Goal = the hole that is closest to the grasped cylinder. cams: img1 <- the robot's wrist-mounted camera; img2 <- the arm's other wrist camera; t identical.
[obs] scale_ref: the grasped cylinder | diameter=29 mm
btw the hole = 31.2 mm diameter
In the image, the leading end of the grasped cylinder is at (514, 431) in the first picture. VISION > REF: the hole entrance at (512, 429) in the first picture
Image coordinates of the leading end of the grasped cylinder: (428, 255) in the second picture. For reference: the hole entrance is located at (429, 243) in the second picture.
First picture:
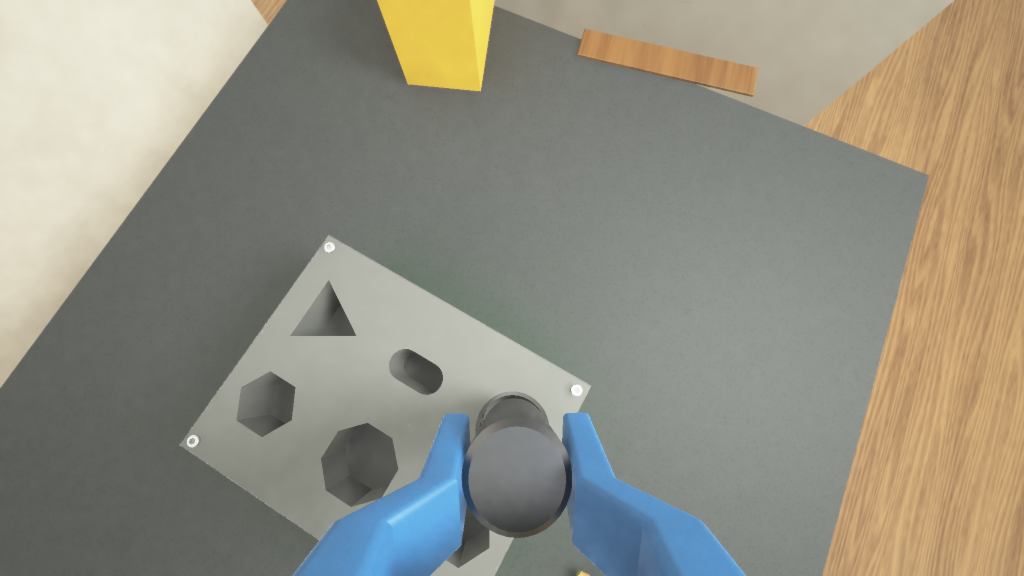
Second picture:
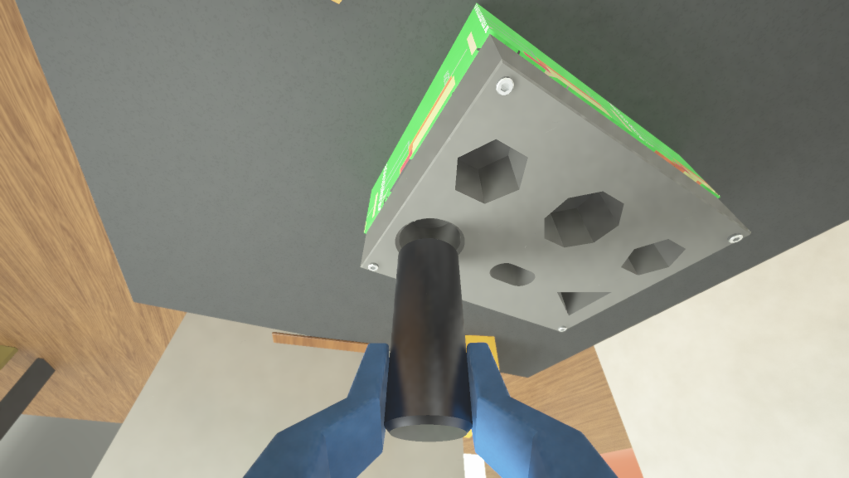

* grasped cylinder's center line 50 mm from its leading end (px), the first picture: (515, 456)
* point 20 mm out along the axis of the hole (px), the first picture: (512, 437)
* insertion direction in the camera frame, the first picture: [0.00, 0.21, 0.98]
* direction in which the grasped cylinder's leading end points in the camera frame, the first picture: [0.00, 0.21, 0.98]
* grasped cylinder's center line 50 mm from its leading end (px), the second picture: (428, 358)
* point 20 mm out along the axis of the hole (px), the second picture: (430, 276)
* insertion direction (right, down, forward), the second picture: [0.00, -0.73, 0.68]
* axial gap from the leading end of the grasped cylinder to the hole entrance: 8 mm
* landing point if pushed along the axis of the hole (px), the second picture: (428, 243)
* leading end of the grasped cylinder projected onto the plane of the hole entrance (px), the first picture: (514, 429)

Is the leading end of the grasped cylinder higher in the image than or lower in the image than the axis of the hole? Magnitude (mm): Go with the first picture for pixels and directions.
0 mm

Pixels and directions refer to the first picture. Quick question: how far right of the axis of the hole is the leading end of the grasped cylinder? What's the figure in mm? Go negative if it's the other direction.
+1

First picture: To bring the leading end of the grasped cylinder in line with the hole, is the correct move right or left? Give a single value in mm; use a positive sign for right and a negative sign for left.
-1
